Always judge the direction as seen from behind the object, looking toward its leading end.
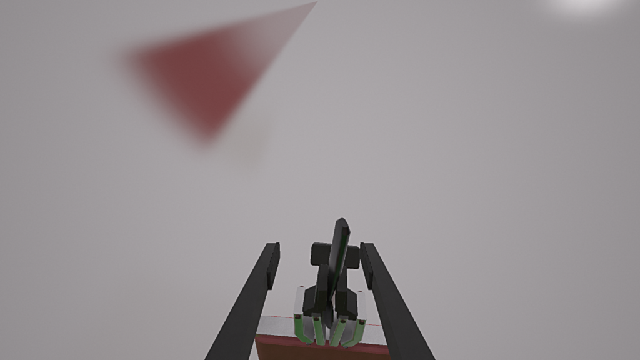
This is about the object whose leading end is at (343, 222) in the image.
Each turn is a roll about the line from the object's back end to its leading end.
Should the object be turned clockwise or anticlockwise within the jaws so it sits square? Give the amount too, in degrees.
anticlockwise, 23°
